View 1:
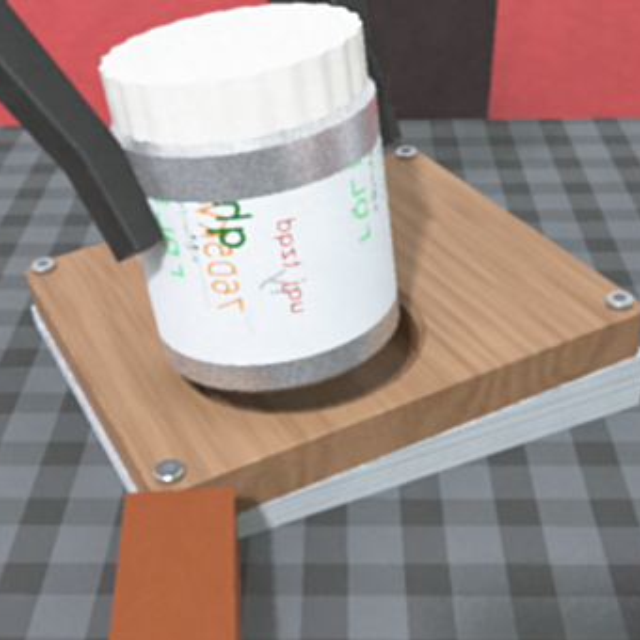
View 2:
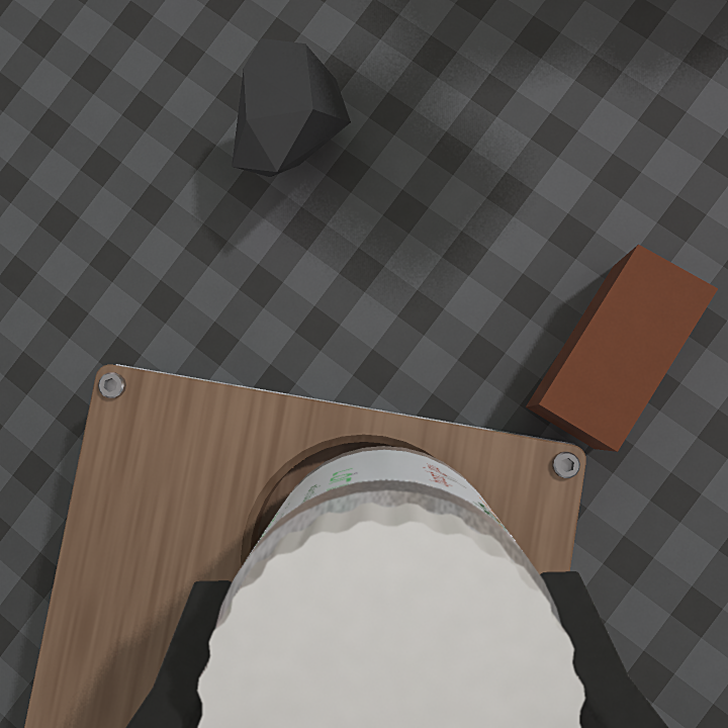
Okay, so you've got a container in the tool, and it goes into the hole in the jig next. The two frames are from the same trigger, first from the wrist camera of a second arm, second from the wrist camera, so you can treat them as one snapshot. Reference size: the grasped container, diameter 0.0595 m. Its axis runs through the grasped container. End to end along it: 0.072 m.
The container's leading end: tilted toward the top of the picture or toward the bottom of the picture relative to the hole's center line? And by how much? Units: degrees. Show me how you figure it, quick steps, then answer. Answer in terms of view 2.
Leading end at x=384, y=560
50 mm back along its center line: x=387, y=647
If it were straight, that would be at x=389, y=621
The difference has a component of 26.3 px toward the bottom of the picture
At about 5.74 px/mm, that's 26.3 / 5.74 = 4.6 mm
Its back end leans asin(4.6 / 50) = 5° that way, so its leading end points toward the top of the picture
Answer: up, 5 degrees
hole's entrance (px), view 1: x=299, y=336
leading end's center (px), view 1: x=281, y=332
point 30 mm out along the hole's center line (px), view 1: x=286, y=231
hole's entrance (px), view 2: x=364, y=558
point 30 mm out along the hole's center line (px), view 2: x=362, y=588
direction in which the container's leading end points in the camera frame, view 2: [0.03, -0.02, 1.00]
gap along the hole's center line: 3.6 mm
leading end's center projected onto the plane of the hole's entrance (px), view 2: x=384, y=557
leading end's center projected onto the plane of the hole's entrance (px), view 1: x=283, y=344

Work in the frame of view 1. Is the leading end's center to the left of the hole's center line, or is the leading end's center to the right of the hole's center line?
left

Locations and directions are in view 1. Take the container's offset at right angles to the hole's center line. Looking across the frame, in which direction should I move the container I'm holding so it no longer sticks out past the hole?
To the right.
